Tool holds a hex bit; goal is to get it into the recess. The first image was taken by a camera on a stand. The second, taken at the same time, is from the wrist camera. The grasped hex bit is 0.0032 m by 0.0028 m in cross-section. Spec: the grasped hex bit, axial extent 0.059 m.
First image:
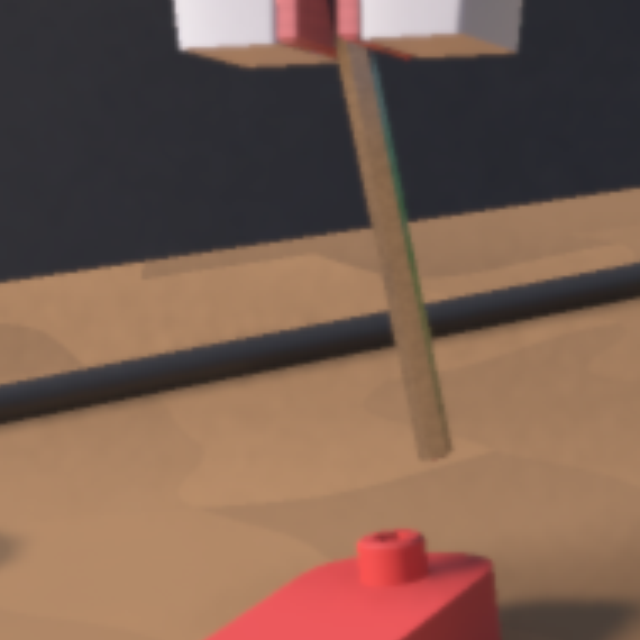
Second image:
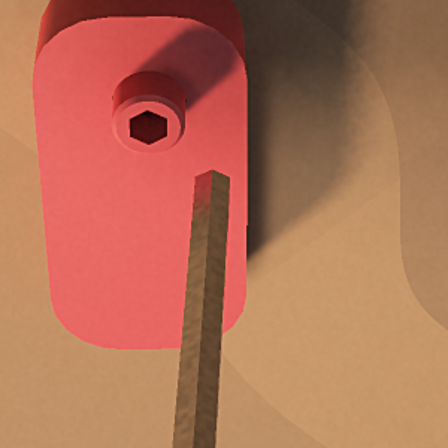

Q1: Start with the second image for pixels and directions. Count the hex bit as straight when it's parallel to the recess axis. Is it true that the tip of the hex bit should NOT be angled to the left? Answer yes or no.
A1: no
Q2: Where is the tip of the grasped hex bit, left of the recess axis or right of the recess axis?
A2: right
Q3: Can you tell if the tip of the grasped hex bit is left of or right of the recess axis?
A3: right
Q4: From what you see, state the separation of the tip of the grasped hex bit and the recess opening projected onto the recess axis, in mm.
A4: 7.4
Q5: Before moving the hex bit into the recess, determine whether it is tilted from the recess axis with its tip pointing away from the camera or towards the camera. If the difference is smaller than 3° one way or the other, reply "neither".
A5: towards
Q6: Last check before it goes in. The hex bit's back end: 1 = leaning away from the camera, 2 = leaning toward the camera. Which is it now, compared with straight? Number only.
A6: 1
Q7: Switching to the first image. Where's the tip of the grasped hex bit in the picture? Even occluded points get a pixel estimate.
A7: [436, 456]
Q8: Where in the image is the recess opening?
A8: [390, 536]
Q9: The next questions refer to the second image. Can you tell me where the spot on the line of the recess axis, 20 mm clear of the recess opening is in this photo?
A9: [143, 293]
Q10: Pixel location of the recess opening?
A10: [148, 127]
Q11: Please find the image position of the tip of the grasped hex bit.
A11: [212, 182]
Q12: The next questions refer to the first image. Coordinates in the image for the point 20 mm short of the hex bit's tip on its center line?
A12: [393, 242]
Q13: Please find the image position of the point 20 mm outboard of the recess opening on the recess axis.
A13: [367, 321]
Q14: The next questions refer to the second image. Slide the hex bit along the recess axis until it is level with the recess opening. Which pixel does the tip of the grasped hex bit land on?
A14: [211, 127]
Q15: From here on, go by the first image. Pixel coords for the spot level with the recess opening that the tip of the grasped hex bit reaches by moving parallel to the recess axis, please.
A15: [444, 535]
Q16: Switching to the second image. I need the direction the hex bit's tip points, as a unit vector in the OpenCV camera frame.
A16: [0.05, -0.56, 0.83]
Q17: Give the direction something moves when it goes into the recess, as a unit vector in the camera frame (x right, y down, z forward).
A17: [-0.02, -0.51, 0.86]
